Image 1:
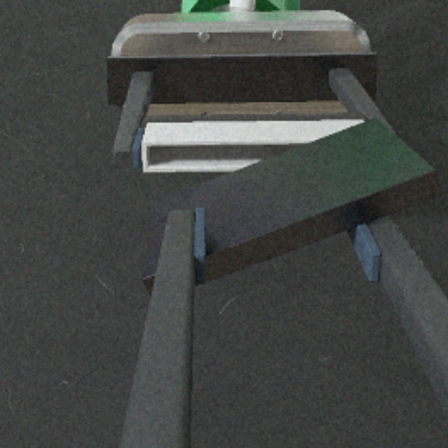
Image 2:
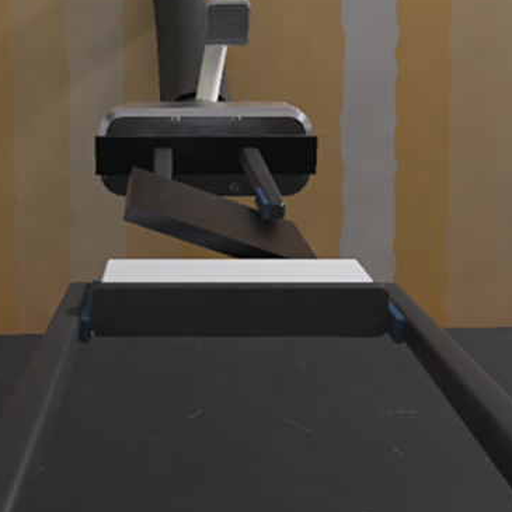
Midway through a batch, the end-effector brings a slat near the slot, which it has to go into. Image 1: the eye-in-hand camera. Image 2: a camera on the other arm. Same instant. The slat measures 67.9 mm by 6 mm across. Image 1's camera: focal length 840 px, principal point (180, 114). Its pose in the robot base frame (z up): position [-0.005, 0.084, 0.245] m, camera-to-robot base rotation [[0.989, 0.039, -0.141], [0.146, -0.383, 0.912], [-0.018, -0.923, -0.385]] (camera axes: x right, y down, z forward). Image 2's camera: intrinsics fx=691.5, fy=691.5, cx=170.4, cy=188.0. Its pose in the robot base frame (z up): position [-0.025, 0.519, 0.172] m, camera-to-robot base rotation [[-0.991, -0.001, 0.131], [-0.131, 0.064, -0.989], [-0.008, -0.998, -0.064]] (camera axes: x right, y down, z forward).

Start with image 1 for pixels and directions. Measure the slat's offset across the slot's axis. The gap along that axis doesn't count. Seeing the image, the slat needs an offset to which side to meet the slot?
The left
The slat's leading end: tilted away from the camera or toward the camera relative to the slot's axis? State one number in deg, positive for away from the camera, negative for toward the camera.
1.3
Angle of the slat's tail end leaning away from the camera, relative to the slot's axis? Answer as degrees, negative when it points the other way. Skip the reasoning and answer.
-1.3
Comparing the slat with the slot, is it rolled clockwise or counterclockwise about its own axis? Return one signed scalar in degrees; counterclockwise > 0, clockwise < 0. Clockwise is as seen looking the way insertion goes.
20.2
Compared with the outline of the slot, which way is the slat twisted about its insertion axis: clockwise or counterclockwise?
It's twisted counterclockwise.
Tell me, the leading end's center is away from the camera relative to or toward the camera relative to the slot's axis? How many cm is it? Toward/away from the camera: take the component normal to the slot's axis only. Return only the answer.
toward, 0.23 cm
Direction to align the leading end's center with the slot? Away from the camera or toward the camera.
away
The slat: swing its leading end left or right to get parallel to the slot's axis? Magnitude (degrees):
right, 2.5°
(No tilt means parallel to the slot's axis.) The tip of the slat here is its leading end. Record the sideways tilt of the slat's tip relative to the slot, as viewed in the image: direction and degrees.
Left, 2.5°
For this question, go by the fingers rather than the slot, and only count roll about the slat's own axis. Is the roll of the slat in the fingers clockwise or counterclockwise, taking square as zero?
counterclockwise
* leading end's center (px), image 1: (264, 170)
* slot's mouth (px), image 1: (259, 155)
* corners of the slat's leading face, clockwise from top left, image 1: (149, 202), (375, 117), (382, 136), (156, 221)
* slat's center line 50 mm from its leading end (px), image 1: (289, 230)
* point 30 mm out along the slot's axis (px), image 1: (266, 187)
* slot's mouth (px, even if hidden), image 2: (231, 276)
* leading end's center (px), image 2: (226, 245)
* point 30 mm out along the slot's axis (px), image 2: (224, 245)
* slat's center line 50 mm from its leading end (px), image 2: (212, 204)
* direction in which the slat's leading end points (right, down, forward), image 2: [0.03, 0.25, -0.97]
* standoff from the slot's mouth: 2.20 cm
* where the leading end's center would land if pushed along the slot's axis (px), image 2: (231, 268)
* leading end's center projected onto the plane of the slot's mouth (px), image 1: (259, 148)
